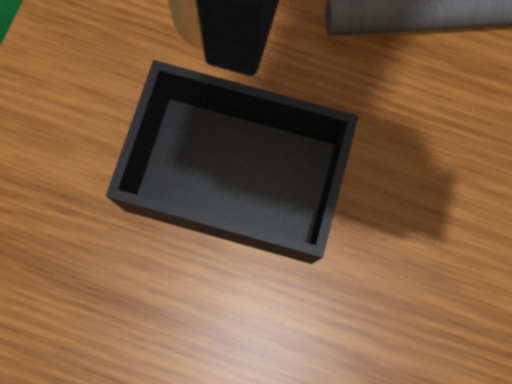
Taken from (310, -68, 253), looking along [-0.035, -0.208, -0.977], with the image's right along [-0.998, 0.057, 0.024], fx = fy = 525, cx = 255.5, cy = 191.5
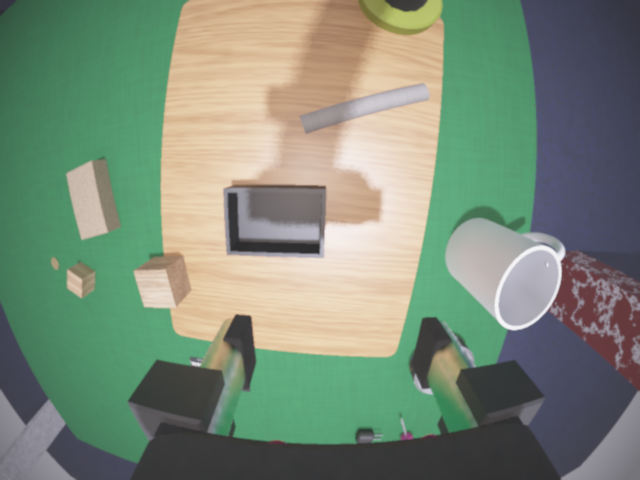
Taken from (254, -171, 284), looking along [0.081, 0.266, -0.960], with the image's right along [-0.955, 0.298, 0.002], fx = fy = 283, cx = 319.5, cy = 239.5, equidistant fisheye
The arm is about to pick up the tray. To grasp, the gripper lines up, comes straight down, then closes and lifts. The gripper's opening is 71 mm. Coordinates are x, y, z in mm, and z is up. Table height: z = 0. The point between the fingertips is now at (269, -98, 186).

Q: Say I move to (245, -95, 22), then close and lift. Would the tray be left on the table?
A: No.

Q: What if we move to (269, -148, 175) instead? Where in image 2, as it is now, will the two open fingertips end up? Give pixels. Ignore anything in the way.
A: (216, 227) and (388, 232)

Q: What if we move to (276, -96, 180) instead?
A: (244, 339) and (398, 342)

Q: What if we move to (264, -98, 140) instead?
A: (278, 291) and (400, 293)

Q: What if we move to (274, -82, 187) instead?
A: (258, 369) and (410, 370)

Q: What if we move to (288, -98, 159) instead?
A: (233, 317) and (367, 322)

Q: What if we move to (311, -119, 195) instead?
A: (149, 327) and (310, 343)

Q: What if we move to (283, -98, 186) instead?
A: (226, 345) and (386, 351)

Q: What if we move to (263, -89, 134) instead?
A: (287, 298) and (403, 299)
